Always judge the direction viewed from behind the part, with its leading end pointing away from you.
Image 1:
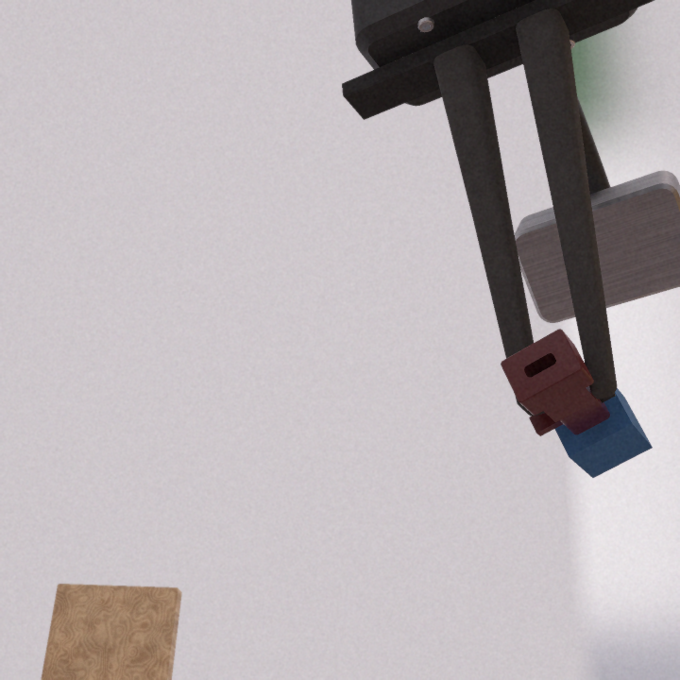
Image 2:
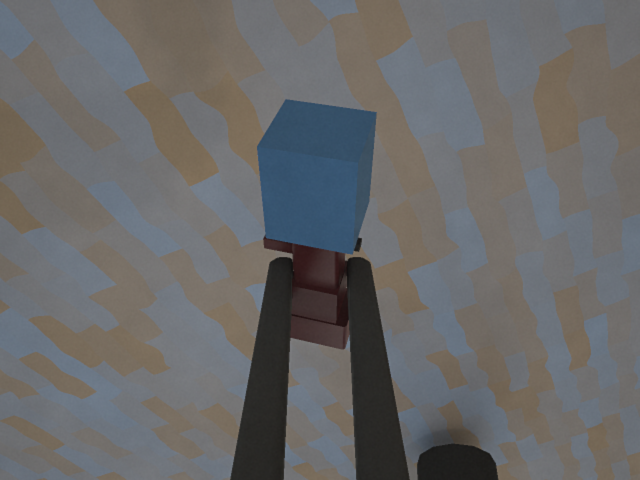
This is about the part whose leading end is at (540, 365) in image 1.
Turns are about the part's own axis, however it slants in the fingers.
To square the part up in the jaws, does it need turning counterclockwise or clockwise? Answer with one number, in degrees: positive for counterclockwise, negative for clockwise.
15
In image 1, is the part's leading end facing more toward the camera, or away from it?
toward
